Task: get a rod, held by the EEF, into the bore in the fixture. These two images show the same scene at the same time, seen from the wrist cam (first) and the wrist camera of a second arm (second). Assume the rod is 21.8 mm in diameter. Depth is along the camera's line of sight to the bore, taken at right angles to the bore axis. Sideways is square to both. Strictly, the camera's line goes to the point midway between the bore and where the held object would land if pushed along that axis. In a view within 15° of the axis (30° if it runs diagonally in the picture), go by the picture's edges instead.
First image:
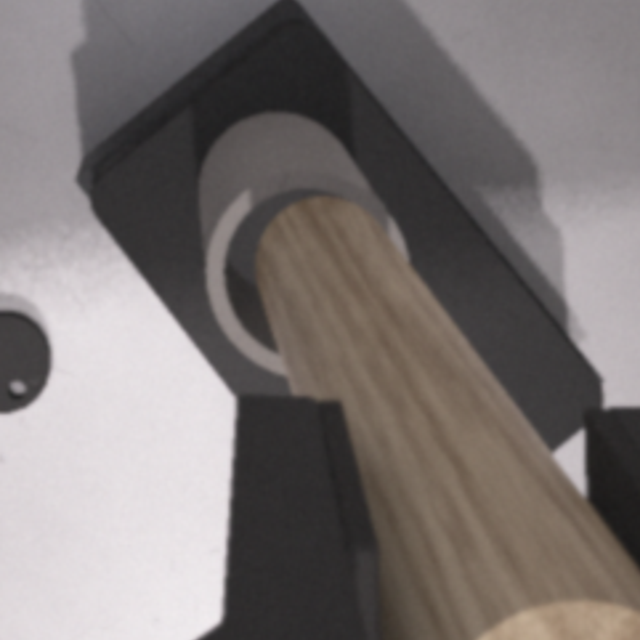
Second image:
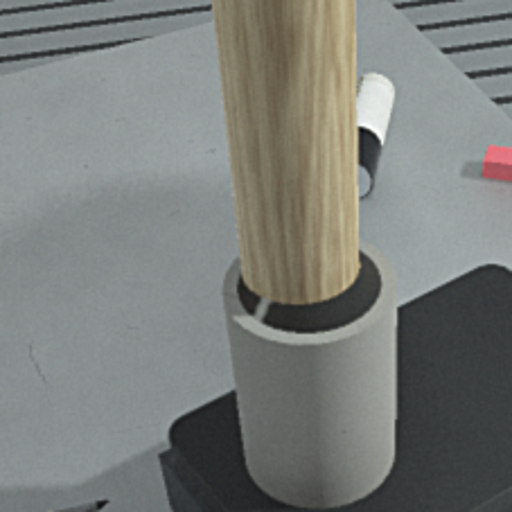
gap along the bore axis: 2.2 mm
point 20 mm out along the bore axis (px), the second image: (303, 194)
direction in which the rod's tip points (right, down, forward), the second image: [0.04, 0.69, 0.72]
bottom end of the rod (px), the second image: (300, 266)
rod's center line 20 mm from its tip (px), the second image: (294, 172)
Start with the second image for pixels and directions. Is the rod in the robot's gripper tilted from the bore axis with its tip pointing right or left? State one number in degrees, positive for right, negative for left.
0
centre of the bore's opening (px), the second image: (309, 284)
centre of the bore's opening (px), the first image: (307, 274)
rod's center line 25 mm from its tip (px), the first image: (359, 333)
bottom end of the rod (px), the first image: (325, 267)
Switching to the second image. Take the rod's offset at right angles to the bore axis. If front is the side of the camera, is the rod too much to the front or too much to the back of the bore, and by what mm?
Too much to the back, 2.6 mm.
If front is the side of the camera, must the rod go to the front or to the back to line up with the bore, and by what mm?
To the front, 2.6 mm.
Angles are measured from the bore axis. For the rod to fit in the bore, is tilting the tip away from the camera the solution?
Yes
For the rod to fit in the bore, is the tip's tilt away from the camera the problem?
No
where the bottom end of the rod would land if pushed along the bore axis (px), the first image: (323, 262)
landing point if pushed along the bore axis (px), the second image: (300, 275)
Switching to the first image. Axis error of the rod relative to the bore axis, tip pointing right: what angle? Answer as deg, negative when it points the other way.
-2
